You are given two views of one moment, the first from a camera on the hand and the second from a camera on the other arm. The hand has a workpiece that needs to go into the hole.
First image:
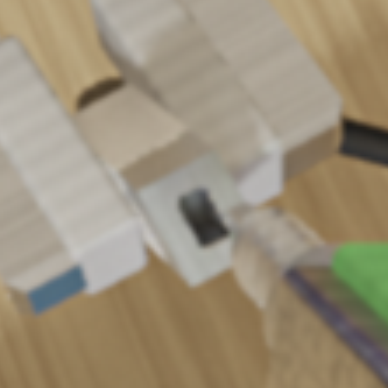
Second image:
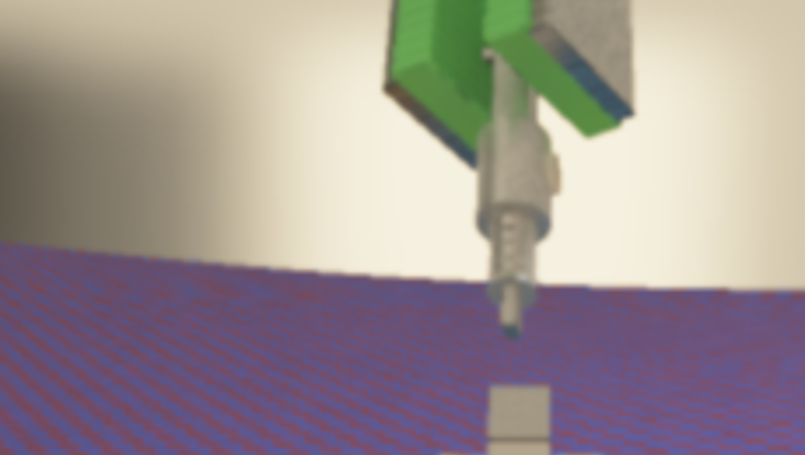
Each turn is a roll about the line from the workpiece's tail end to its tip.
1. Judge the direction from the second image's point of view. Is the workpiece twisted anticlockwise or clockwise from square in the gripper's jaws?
Clockwise

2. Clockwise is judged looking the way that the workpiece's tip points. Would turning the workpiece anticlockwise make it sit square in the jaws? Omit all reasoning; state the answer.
No

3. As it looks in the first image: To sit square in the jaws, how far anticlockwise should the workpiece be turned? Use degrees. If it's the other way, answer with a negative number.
-24
